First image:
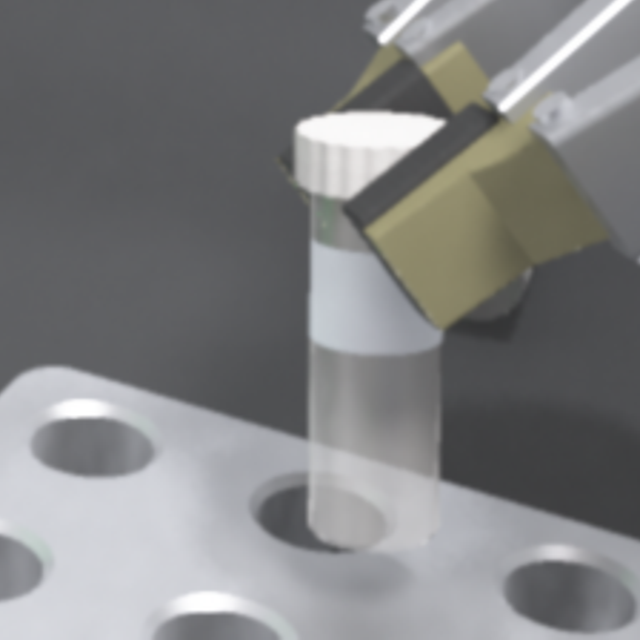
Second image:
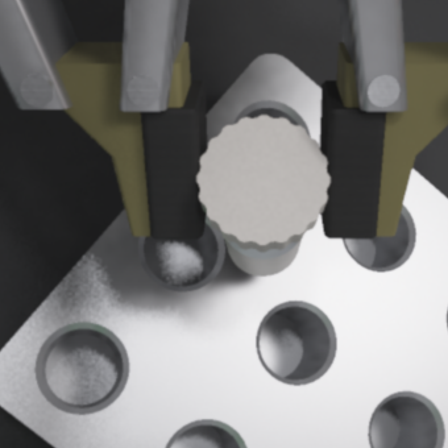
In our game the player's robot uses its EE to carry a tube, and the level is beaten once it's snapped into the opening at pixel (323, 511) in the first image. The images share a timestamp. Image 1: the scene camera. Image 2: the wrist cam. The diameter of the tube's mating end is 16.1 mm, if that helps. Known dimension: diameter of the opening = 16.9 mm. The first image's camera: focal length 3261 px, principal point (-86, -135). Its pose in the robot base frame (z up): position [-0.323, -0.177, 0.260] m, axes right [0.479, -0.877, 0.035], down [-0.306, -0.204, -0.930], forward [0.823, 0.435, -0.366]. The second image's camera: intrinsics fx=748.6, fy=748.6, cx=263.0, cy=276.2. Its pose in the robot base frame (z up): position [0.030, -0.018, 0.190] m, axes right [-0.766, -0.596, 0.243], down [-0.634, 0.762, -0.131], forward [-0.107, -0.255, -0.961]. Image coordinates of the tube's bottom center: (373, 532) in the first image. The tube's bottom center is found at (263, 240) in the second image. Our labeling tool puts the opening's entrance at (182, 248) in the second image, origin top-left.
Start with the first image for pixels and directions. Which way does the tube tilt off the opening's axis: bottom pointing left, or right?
right
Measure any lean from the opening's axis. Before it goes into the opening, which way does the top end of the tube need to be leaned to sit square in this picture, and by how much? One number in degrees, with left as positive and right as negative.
-5°
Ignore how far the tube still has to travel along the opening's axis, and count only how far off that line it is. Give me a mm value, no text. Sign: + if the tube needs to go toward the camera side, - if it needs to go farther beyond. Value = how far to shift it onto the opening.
-15.5
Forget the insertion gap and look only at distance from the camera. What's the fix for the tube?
Move it away from the camera.
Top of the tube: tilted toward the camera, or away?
Away
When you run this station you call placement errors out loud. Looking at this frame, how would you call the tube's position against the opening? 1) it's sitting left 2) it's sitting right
2
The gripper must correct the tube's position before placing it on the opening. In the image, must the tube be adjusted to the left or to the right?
To the left
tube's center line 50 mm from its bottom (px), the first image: (377, 142)
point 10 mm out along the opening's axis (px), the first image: (329, 445)
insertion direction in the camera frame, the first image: [-0.03, 0.93, 0.37]
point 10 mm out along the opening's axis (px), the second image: (188, 240)
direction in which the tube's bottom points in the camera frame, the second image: [0.00, 0.13, 0.99]
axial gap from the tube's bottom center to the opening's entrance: 7.6 mm
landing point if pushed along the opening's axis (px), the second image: (255, 246)
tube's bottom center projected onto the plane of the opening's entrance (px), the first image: (368, 583)
